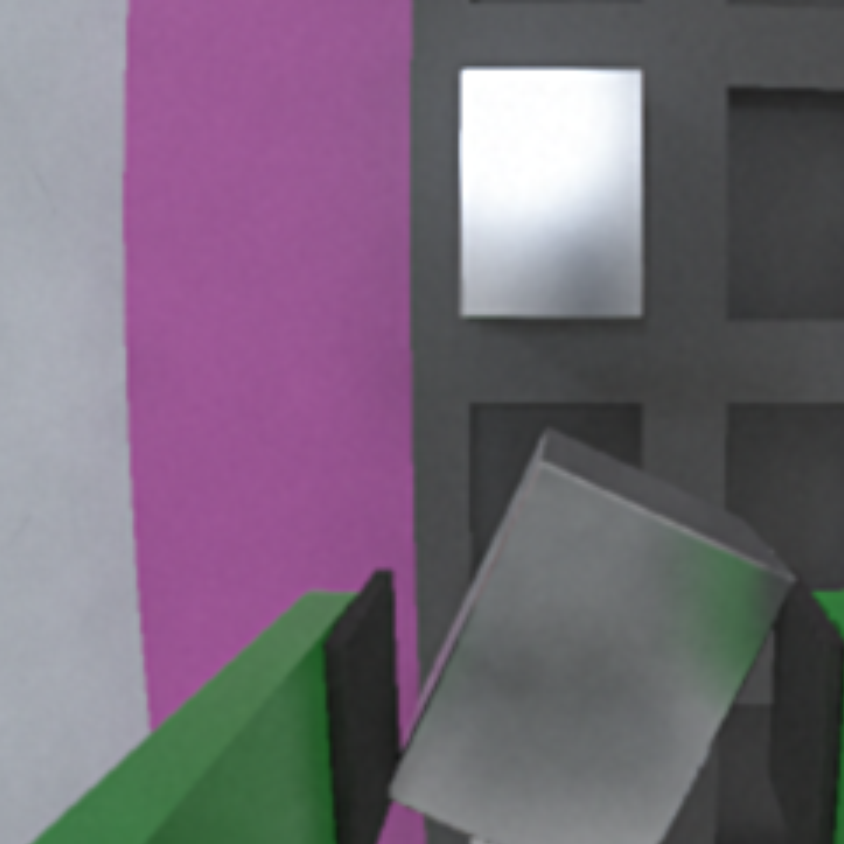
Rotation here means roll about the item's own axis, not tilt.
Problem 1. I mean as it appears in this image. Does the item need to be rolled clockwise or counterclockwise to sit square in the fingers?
counterclockwise
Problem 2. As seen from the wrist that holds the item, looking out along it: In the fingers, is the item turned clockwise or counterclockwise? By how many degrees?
clockwise, 25 degrees
